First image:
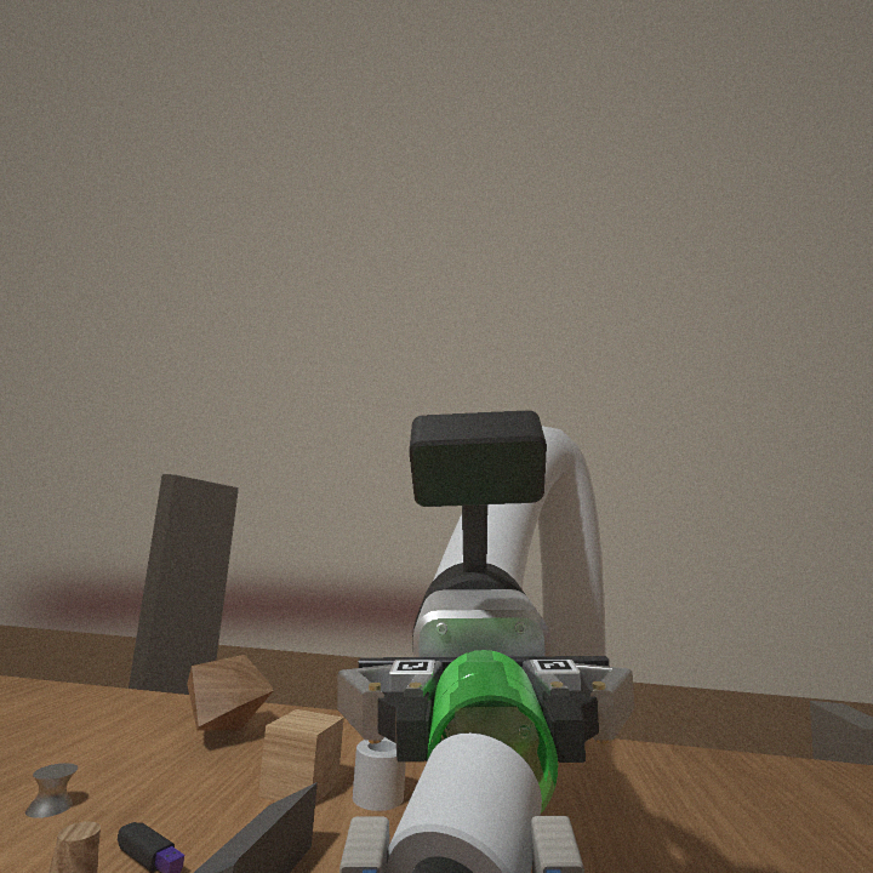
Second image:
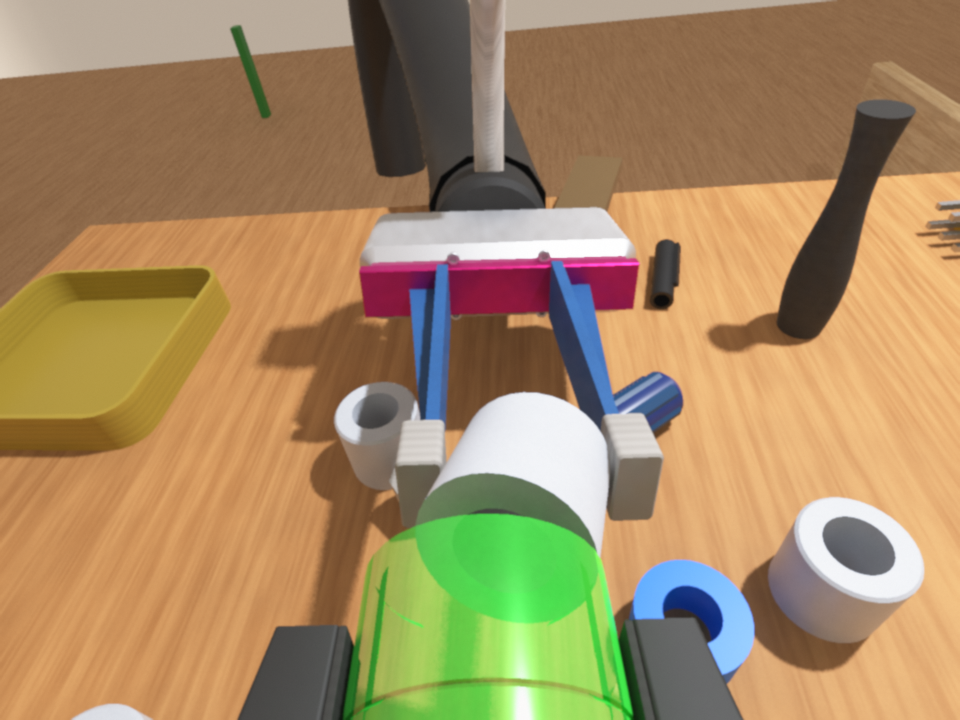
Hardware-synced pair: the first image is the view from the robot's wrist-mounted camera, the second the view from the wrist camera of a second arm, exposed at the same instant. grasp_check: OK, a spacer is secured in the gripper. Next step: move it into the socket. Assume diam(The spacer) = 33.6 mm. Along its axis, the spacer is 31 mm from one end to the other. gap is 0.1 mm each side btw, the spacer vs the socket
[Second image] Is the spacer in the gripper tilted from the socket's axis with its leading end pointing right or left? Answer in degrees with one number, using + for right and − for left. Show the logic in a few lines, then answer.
Leading end at [502, 552]
30 mm back along its center line: [534, 460]
If it were straight, that would be at [496, 428]
The difference has a component of 37.0 px right
At about 4.48 px/mm, that's 37.0 / 4.48 = 8.3 mm
Its back end leans asin(8.3 / 30) = 16° that way, so its leading end points left
Final answer: -16
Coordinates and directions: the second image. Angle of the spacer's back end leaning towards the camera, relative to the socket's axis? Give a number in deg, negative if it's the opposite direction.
-16
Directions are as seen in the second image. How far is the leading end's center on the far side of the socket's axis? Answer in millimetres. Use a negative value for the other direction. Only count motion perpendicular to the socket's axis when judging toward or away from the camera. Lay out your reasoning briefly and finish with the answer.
The second image: leading end at [502, 552], socket at [484, 583]
The first image: leading end at [482, 787], socket at [492, 763]
Let g be the gap along the axis, d the offset away from the second image's camera, and s the offset to the right in the second image
s ≈ 3.3 mm
In the second image it looks 5.2 mm out along the axis: 0.88 g - 0.47 d + 0.01 s = 5.2
In the first image it looks 5.4 mm out along the axis: 0.42 g + 0.9 d - 0.1 s = 5.4
Solving: g = 7.4 mm, d = 2.9 mm
Final answer: 2.9
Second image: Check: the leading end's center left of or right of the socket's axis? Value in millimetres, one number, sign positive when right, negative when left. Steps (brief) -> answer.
Leading end at [502, 552], socket at [484, 583]
Gap along the axis ≈ 7.4 mm
Pushed straight in, it lands at [505, 592]
Its miss has a component of 20.0 px right
Scale that way ≈ 6.0 px/mm
Offset = 20.0 / 6.0 = 3.3 mm
Final answer: 3.3
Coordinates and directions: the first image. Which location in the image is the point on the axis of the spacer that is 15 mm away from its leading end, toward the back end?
[468, 832]
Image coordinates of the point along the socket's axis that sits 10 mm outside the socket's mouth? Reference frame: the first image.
[494, 781]
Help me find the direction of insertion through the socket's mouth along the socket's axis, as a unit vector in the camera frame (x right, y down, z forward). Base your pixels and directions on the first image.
[0.04, 0.12, 0.99]
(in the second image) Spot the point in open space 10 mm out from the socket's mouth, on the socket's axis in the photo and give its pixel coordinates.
[483, 530]
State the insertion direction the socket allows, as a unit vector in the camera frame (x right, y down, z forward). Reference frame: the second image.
[0.01, 0.64, -0.77]
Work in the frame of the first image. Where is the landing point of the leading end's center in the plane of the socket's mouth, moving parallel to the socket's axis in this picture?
[481, 774]
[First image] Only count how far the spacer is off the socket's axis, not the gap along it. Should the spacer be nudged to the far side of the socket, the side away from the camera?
No
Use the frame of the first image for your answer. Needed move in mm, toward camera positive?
2.6 mm
